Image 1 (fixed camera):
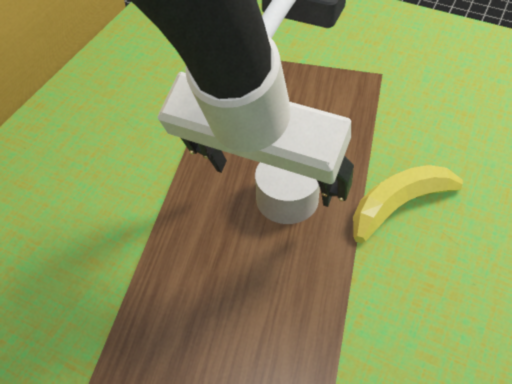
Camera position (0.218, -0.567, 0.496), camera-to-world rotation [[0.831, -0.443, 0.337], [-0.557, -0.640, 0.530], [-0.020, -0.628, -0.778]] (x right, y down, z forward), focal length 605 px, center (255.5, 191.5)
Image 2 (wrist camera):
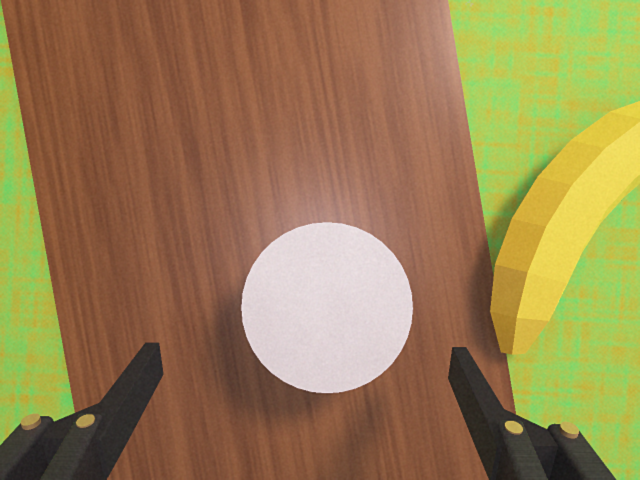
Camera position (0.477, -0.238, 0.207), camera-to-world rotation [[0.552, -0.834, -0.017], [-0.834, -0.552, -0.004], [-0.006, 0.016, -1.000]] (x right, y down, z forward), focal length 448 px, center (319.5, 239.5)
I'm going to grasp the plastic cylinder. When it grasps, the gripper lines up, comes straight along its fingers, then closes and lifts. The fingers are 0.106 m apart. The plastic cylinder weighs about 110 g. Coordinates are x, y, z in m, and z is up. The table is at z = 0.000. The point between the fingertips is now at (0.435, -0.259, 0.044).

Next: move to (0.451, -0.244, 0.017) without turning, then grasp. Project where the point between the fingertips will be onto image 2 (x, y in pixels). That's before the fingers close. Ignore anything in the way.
(300, 291)

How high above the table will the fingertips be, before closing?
0.017 m

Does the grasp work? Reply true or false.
true

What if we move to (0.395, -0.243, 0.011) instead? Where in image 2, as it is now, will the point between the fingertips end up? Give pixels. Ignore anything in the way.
(230, 394)

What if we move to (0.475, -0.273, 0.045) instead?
(399, 293)

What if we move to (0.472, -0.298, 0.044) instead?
(452, 335)
